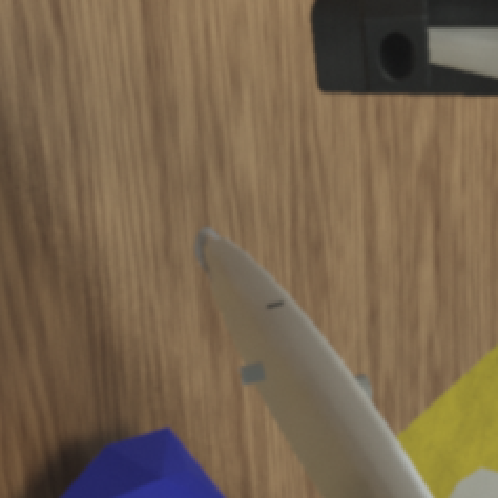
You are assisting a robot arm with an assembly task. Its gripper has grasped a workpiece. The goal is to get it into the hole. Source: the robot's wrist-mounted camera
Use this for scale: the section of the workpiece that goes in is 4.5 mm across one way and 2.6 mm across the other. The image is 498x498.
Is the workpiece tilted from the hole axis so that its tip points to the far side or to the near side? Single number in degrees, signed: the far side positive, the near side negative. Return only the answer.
+21
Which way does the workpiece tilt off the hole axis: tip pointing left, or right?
left
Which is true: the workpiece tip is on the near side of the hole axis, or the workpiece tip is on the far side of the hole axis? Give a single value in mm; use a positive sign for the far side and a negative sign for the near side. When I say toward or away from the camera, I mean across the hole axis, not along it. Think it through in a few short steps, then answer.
Tip at (208, 249), hole at (396, 56)
Gap along the axis ≈ 11.7 mm
Pushed straight in, it lands at (216, 179)
Its miss has a component of 131.0 px to the far side
Scale that way ≈ 8.87 px/mm
Offset = 131.0 / 8.87 = 14.8 mm
Answer: +14.8
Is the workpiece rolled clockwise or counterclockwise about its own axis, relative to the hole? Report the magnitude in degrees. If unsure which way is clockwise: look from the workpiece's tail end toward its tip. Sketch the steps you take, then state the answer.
Across its tip, its midline runs from (195, 252) to (221, 246)
Matched to the hole, that would run from (195, 251) to (222, 246)
So it's rolled about 2° counterclockwise
Answer: counterclockwise, 2°
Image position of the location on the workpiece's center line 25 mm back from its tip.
(266, 333)
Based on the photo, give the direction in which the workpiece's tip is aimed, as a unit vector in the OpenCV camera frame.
[-0.23, -0.29, 0.93]
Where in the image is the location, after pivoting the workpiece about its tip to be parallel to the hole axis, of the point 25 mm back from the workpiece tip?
(187, 429)
